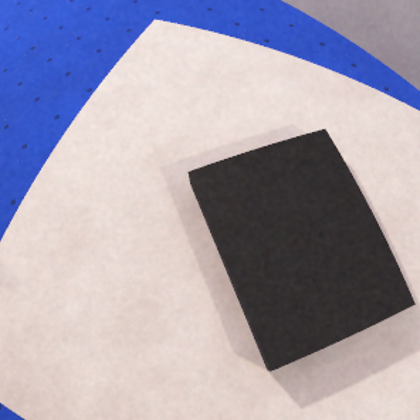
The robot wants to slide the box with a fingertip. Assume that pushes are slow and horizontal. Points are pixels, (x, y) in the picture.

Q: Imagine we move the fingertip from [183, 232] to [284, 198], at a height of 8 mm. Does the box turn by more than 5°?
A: Yes
